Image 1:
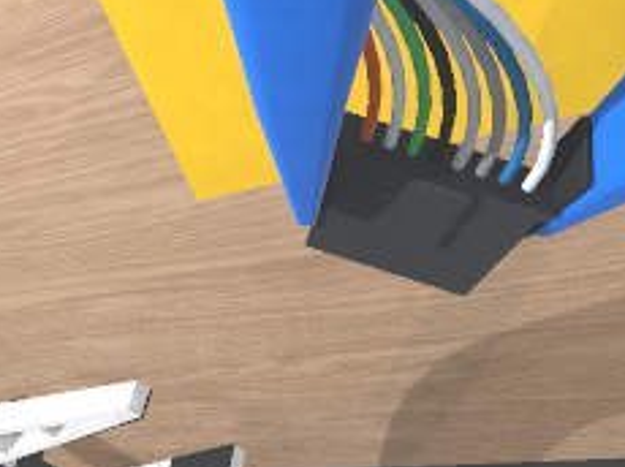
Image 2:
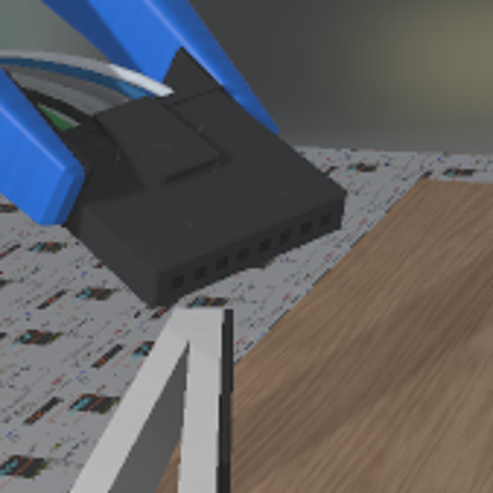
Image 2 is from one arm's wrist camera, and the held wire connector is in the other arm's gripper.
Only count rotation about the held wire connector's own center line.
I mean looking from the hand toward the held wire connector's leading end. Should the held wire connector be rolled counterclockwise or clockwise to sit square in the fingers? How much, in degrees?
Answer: 14 deg counterclockwise
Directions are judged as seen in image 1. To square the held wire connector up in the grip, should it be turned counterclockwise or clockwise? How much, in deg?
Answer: 14 deg counterclockwise
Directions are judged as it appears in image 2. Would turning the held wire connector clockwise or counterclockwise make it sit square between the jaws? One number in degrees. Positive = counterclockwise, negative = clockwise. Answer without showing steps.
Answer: -14
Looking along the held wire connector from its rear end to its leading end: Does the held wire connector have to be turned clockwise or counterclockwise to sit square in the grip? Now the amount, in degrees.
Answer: 14 deg counterclockwise
